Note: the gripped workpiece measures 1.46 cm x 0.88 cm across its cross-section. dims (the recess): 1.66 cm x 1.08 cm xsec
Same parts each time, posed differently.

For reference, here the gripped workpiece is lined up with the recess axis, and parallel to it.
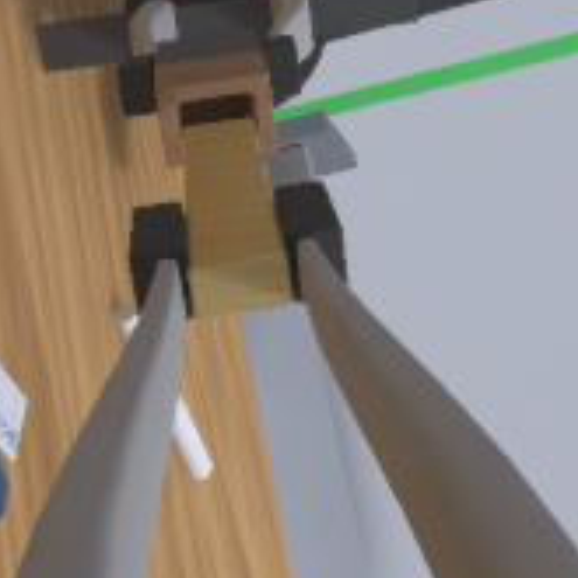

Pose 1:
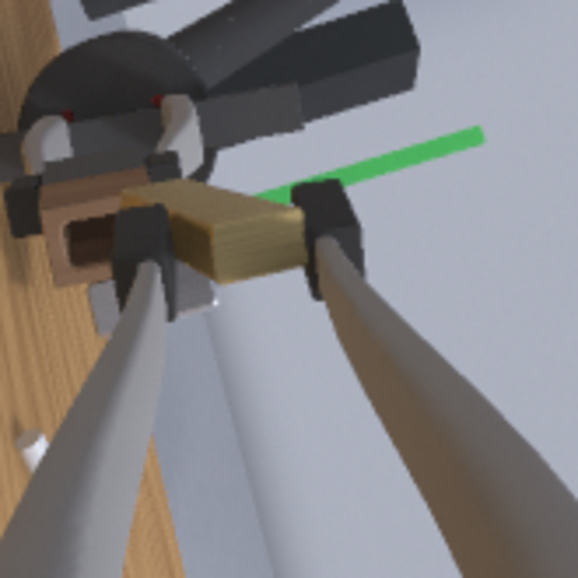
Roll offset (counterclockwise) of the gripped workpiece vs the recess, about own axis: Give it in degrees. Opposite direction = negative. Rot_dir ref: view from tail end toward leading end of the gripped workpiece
-3
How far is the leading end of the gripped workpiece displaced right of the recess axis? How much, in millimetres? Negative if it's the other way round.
12.4
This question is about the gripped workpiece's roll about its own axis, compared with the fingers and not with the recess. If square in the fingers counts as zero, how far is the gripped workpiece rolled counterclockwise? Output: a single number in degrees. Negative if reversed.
0
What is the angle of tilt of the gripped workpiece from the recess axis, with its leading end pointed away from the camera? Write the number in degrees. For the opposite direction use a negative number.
10
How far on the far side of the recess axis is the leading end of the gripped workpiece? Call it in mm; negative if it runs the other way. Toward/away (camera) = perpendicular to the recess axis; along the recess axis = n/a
-10.2
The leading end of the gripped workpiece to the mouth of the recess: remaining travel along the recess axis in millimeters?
12.6 mm

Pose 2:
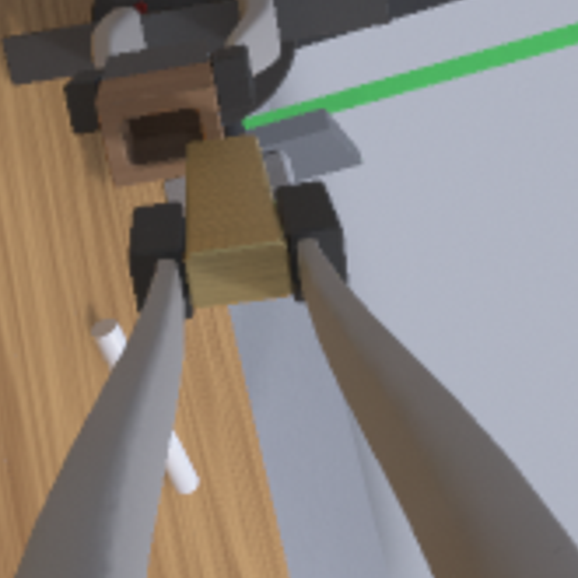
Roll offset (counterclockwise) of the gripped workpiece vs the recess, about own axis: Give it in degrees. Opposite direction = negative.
-2
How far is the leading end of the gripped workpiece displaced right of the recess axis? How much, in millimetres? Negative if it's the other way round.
12.4
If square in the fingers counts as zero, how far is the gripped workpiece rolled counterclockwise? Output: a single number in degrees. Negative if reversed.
0
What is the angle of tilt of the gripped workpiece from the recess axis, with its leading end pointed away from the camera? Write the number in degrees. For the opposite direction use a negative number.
6
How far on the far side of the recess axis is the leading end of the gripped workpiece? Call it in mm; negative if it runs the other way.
3.3
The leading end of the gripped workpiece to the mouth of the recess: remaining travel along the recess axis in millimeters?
5.3 mm

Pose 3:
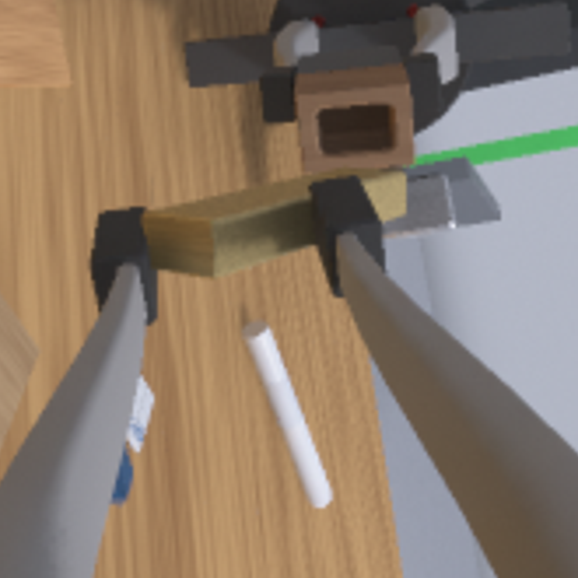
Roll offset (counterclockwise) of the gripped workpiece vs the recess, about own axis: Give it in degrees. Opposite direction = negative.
0
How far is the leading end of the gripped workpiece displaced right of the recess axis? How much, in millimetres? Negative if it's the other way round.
2.0
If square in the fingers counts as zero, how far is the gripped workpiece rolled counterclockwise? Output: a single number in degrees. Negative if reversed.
-8
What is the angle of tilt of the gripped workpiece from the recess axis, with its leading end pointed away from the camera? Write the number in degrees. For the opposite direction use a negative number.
16
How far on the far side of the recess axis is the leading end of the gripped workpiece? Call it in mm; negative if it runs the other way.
4.9
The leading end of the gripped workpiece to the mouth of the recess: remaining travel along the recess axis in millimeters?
Hard to tell from this far: roughly 9 to 29 mm. A closer look would settle it.
